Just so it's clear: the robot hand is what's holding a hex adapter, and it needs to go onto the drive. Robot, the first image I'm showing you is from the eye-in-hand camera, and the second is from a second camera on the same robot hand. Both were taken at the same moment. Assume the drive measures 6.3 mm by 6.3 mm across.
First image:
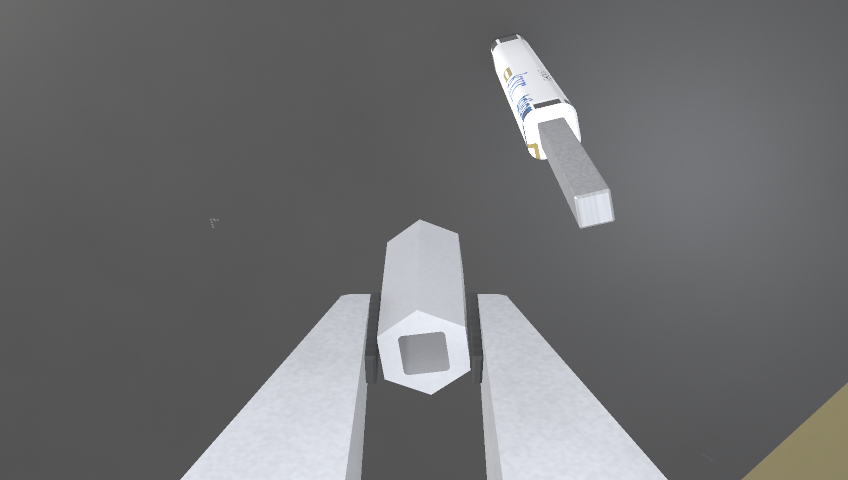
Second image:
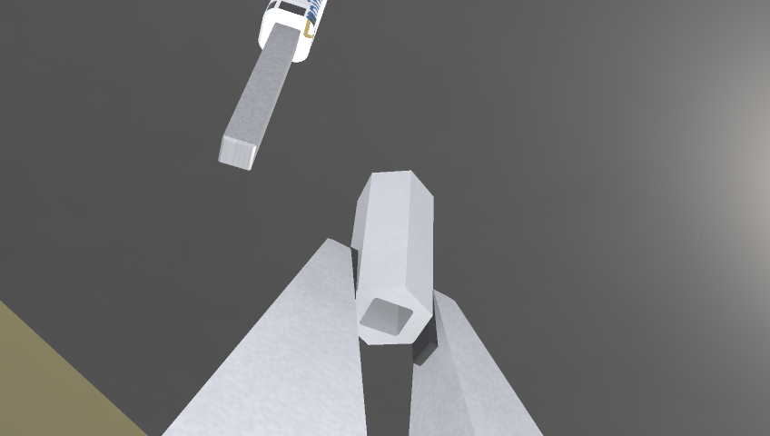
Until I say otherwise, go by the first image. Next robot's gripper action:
Roll the hex adapter 6° anticlockwise, as seen from its back end. Move the hex adapter 31.0 mm to the right. Then guide it straight on.
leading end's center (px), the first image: (425, 255)
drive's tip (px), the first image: (595, 209)
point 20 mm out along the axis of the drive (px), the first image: (621, 258)
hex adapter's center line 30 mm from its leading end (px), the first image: (424, 349)
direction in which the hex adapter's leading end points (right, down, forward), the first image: [0.01, -0.43, 0.90]
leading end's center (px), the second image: (395, 197)
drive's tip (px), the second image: (236, 154)
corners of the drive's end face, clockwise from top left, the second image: (224, 139), (252, 147), (247, 169), (219, 161)
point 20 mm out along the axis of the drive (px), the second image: (207, 224)
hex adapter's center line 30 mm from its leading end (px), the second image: (386, 312)
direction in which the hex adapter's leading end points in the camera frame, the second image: [0.06, -0.63, 0.78]
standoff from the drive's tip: 0.4 mm
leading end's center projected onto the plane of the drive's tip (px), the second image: (395, 196)
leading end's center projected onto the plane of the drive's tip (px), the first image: (425, 254)
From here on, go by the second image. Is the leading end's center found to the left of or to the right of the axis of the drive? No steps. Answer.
right
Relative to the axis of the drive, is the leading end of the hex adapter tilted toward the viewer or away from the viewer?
away
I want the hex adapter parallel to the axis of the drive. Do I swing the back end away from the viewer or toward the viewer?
away
